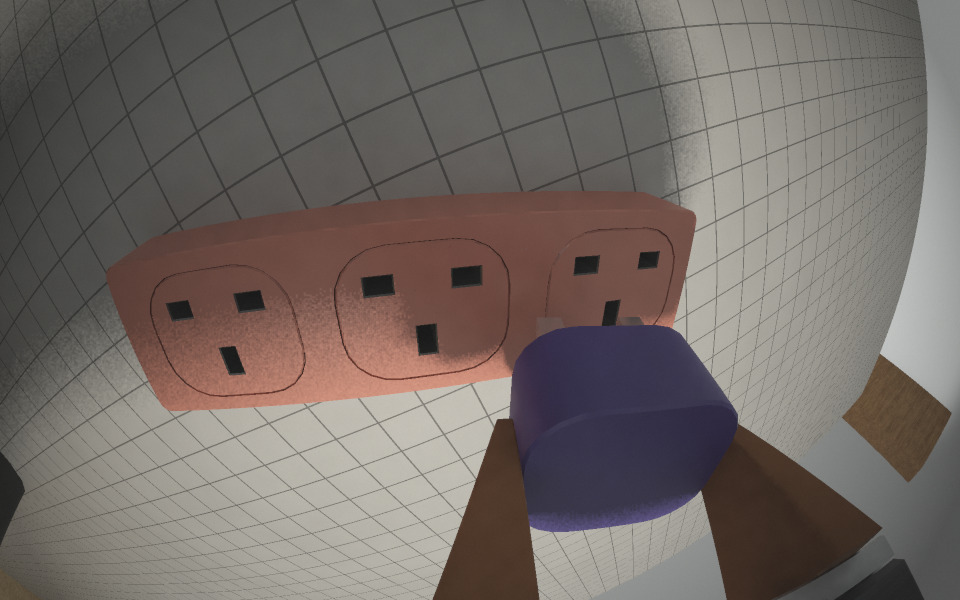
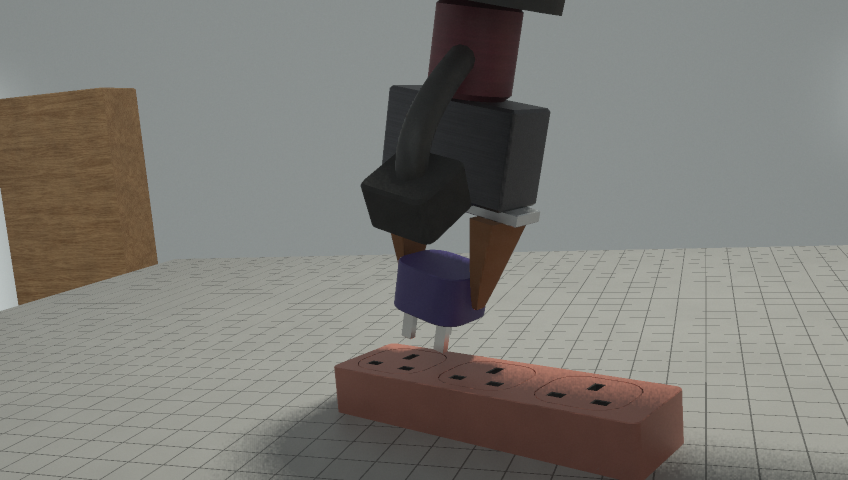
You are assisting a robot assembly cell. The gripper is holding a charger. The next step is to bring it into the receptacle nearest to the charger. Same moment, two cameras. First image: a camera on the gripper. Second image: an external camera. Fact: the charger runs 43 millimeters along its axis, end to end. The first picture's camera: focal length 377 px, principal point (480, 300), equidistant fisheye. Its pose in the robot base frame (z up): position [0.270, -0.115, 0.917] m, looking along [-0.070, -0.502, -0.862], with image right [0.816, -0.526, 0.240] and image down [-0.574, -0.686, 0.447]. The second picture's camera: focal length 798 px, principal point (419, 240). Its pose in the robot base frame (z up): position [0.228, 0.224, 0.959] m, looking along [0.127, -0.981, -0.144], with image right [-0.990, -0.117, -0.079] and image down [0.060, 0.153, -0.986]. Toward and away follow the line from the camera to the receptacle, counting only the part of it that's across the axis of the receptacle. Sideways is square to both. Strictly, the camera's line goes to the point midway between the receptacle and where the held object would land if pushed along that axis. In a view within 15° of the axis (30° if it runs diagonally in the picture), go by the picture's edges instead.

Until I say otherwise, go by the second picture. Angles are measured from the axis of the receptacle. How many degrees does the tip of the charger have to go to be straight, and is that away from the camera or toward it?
8.9°, toward the camera
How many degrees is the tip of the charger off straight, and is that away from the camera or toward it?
8.9°, away from the camera
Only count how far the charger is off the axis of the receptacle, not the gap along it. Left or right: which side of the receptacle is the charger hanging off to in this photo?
right
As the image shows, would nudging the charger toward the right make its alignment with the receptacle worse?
Yes
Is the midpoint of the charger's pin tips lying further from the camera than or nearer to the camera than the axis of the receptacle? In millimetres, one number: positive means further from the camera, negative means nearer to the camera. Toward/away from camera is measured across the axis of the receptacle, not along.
0
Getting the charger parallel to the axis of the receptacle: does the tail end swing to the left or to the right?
left
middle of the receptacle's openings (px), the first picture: (614, 292)
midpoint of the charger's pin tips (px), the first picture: (583, 352)
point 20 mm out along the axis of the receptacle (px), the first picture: (654, 325)
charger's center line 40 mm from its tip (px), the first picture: (625, 468)
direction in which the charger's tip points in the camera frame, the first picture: [0.00, -0.47, 0.88]
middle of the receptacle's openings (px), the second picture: (402, 360)
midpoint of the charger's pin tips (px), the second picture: (435, 339)
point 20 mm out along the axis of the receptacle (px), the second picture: (399, 324)
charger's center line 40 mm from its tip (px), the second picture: (444, 269)
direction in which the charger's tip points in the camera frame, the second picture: [-0.11, 0.95, 0.29]
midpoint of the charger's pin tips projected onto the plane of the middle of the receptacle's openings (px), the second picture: (436, 357)
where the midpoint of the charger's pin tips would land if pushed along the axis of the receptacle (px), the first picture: (567, 333)
